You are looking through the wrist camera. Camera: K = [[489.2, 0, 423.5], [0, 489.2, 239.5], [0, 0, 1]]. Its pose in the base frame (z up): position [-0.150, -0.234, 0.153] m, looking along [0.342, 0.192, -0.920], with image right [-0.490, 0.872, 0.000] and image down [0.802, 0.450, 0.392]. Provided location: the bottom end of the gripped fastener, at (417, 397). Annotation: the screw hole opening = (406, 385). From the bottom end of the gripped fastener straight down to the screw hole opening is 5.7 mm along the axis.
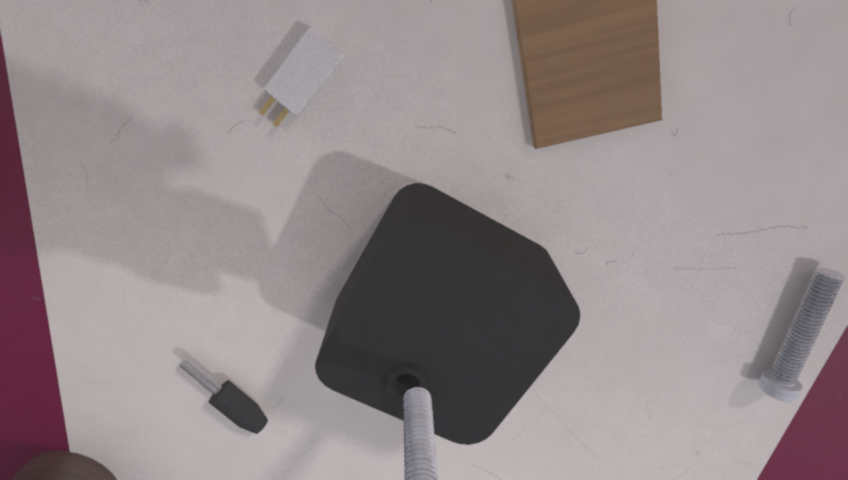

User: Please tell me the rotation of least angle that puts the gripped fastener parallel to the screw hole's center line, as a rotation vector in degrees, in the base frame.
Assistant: [2, 2, 0]

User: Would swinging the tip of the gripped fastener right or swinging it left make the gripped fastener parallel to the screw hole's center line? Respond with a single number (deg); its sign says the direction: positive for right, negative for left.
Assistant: 3

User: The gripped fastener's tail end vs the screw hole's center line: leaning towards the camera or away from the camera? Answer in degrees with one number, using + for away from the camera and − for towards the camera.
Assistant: -1

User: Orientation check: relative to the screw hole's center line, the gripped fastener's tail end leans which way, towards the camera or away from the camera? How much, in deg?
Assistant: towards, 1 degree

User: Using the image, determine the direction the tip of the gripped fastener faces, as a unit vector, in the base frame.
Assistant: [0.03, -0.04, -1.00]

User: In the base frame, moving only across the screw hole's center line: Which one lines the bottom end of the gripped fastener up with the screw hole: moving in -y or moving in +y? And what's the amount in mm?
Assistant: -y, 2.6 mm

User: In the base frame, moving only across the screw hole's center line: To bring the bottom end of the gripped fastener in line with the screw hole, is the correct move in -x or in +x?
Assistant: +x

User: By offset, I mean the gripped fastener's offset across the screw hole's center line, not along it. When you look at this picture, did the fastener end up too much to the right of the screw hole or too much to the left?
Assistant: right

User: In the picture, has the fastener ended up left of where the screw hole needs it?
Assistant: No

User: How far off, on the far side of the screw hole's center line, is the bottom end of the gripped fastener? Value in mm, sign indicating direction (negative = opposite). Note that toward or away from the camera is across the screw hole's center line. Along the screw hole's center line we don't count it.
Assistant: -0.5

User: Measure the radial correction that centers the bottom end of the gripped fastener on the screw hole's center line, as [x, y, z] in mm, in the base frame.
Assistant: [1.9, -2.6, 0.0]

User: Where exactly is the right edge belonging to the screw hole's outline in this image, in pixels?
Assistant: (420, 385)

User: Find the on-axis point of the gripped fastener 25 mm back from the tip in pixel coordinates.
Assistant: (420, 469)

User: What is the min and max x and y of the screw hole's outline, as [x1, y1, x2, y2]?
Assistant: [392, 374, 420, 396]

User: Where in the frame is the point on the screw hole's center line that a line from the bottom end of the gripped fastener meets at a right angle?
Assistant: (406, 398)

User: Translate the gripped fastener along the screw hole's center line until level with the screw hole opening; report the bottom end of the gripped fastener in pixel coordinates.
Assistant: (417, 384)

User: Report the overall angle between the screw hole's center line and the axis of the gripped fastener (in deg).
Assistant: 3 degrees
